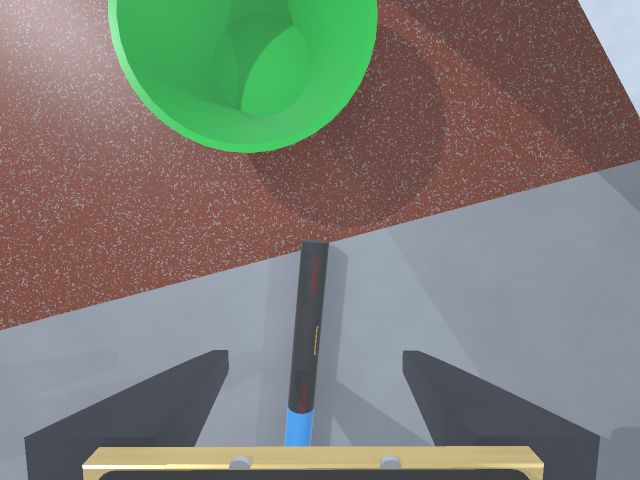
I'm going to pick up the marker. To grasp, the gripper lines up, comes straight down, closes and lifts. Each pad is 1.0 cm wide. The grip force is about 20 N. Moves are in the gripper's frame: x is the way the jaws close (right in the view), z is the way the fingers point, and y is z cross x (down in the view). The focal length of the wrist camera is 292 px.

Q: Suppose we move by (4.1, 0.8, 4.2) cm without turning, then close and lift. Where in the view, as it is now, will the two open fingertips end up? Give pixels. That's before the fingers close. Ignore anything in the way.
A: (318, 338) and (449, 338)

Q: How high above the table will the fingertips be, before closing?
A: 0.6 cm

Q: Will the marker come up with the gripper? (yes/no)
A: no

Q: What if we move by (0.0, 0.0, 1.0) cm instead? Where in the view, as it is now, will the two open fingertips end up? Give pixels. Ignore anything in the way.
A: (234, 350) and (396, 350)

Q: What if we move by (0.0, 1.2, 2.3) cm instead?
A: (241, 360) and (389, 360)

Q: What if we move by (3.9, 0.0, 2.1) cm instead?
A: (314, 340) and (464, 340)

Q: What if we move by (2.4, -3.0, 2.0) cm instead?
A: (286, 284) and (439, 285)
